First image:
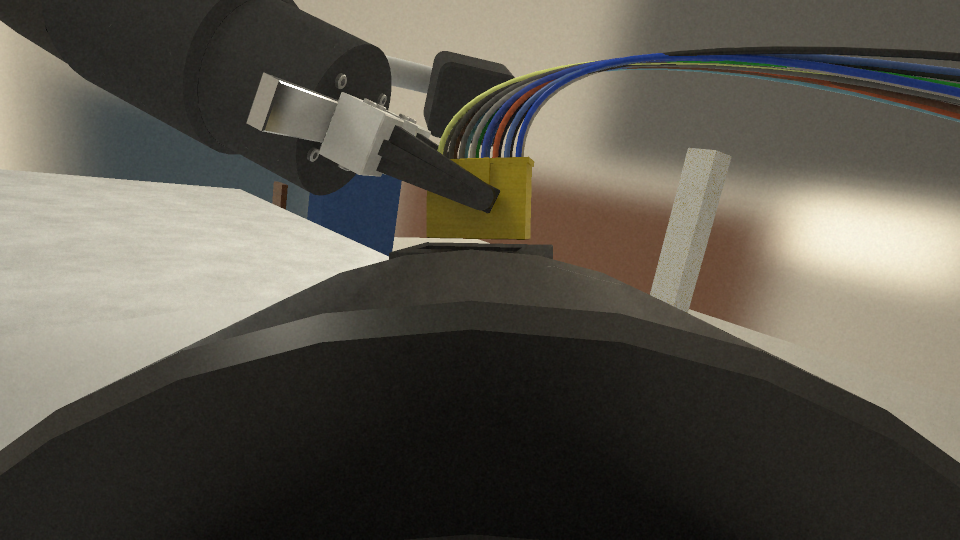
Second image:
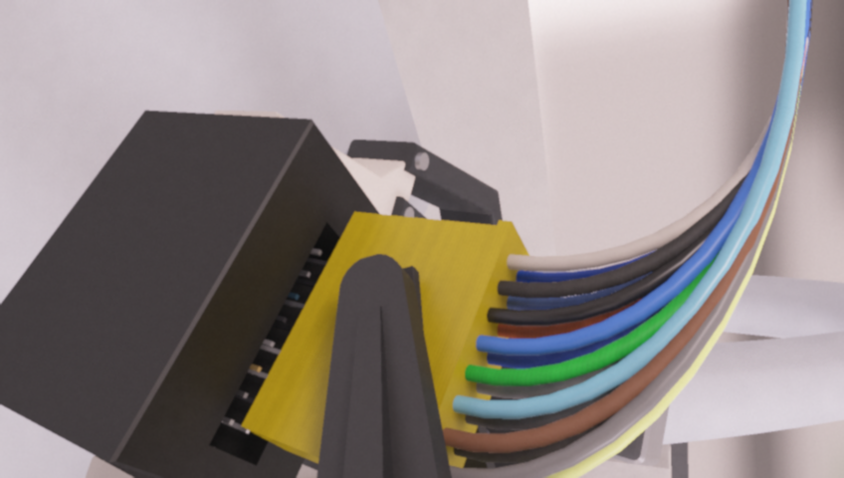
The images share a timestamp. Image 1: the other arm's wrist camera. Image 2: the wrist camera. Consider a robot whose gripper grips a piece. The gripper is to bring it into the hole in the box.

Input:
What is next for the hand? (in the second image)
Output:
Tilt the piece's rear end 4° away from the camera, pivoting on its leading end. Move the piece 3.2 mm down in the image and 0.9 mm toward the camera. Then slide it straight in.
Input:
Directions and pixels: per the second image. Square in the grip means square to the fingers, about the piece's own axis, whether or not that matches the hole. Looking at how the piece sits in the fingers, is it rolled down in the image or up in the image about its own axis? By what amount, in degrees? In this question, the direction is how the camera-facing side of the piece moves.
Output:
up, 4°
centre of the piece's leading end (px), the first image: [478, 238]
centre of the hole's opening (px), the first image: [469, 248]
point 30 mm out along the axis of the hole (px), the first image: [469, 165]
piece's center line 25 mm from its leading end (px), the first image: [479, 169]
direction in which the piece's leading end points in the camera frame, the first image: [-0.01, 1.00, 0.09]
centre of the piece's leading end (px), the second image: [320, 325]
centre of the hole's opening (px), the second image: [292, 339]
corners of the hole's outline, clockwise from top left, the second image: [326, 221], [357, 258], [256, 465], [208, 445]
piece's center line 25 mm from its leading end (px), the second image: [457, 359]
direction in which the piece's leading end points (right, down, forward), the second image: [-0.83, -0.10, 0.55]
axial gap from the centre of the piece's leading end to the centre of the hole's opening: 3.7 mm
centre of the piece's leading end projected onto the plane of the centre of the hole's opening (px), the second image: [302, 321]
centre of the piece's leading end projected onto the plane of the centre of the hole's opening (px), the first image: [478, 248]
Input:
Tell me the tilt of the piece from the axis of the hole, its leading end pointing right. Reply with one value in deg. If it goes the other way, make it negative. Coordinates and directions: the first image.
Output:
-1
